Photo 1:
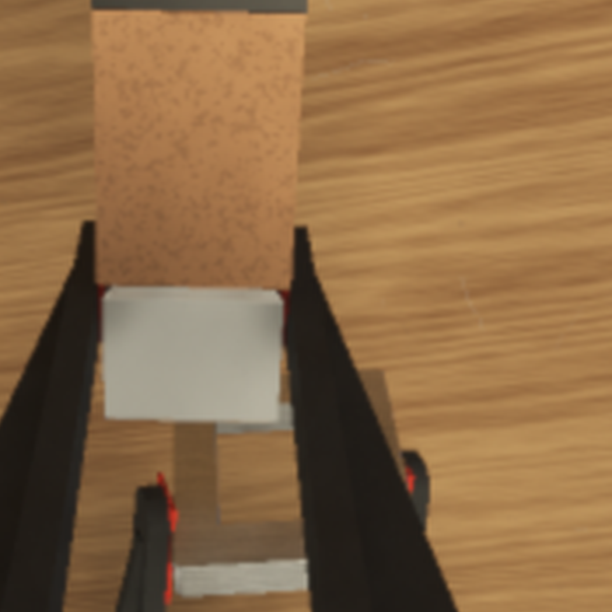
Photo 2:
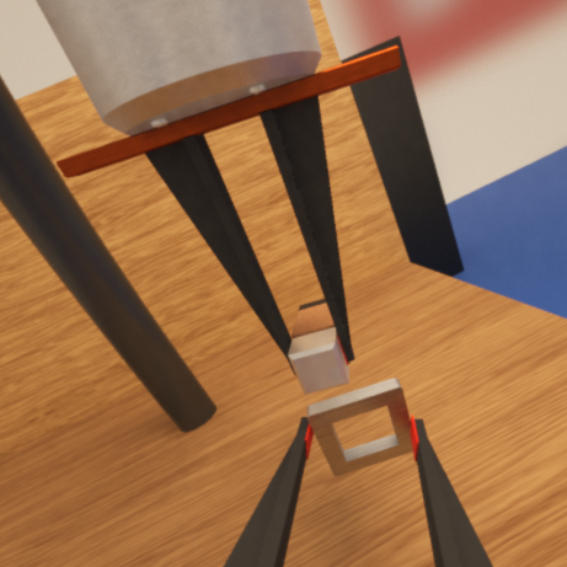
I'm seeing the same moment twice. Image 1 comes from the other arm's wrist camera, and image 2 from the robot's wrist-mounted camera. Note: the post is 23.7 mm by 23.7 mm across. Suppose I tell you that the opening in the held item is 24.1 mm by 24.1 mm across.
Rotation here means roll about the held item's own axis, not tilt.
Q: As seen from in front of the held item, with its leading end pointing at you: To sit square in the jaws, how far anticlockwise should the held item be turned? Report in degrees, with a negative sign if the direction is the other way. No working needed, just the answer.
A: 15
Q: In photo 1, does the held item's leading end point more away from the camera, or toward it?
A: toward
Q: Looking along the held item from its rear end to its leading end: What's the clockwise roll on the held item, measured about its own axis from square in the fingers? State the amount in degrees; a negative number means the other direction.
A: -15
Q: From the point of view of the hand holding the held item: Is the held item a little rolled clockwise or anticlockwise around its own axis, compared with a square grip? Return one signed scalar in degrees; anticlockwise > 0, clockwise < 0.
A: 15
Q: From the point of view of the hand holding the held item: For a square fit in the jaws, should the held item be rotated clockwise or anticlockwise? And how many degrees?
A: 15 degrees clockwise
